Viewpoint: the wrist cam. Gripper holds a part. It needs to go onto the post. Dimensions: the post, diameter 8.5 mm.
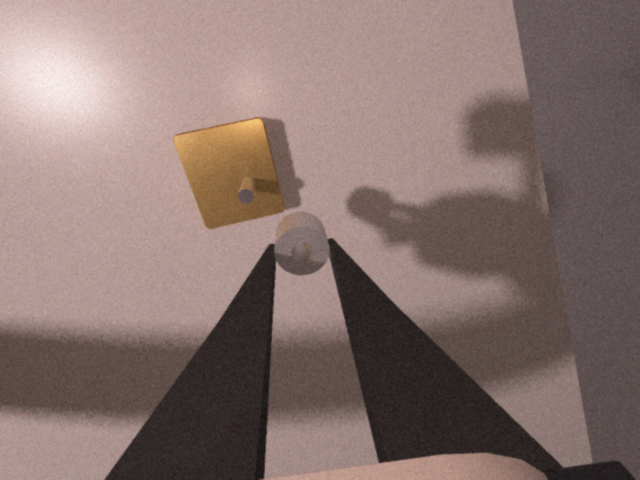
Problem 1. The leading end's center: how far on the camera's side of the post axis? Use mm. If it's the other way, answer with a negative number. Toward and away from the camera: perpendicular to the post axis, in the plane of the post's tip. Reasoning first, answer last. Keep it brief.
Leading end at [300, 234], post at [246, 196]
Gap along the axis ≈ 30.0 mm
Pushed straight on, it lands at [295, 214]
Its miss has a component of 20.2 px away from the camera
Scale that way ≈ 1.73 px/mm
Offset = 20.2 / 1.73 = 11.7 mm
Answer: -11.7
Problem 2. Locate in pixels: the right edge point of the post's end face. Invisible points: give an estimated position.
[253, 196]
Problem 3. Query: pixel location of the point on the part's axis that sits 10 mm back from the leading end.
[301, 243]
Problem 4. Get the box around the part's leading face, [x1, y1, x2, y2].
[275, 211, 325, 255]
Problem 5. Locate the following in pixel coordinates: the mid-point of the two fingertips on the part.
[301, 245]
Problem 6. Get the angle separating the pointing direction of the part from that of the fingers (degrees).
0°
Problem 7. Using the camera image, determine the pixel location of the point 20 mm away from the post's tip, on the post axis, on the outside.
[243, 207]
